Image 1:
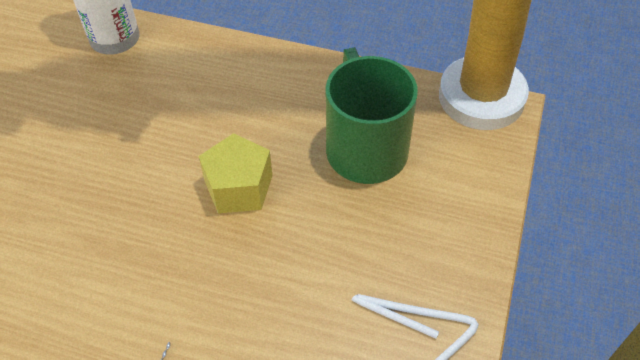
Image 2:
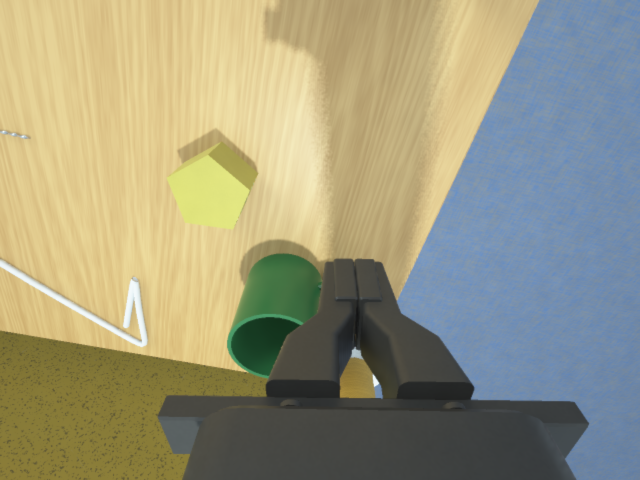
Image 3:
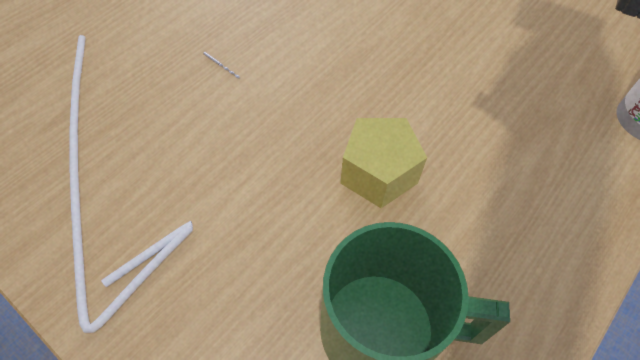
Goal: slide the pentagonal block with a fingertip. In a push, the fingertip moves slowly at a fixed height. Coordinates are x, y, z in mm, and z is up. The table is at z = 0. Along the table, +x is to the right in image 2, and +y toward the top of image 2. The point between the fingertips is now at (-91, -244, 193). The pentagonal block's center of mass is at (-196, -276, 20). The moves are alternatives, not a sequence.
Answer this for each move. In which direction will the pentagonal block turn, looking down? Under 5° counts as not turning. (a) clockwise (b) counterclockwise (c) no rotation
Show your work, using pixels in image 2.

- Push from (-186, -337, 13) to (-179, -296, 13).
Center of mass: (215, 187)
Path: (238, 242) to (239, 204)
Looking along the push, its line passes 20 mm right of the center of mass.
Pushing on the right turns it counterclockwise.
Answer: b

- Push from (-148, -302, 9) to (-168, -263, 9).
Center of mass: (215, 187)
Path: (275, 208) to (249, 167)
Looking along the push, its line passes 32 mm right of the center of mass.
Pushing on the right turns it counterclockwise.
Answer: b
